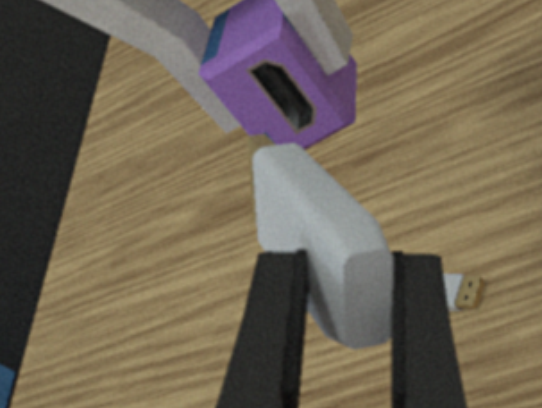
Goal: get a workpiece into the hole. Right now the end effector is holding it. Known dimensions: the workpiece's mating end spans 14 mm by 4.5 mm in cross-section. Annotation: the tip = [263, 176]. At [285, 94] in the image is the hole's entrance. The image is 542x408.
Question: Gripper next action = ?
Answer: Swing the workpiece's back end 18.3 deg to the left and 18.4 deg away from the viewer, pivoting on its tip. Roll it 34.3 deg anticlockwise, as seen from its back end. Move the workpiece 1.7 mm to the right and 2.0 mm away from the viewer. Then guide it straight in.
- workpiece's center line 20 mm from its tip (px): [301, 221]
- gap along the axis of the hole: 29.6 mm
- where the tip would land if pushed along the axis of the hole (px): [278, 83]
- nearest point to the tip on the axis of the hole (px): [272, 188]
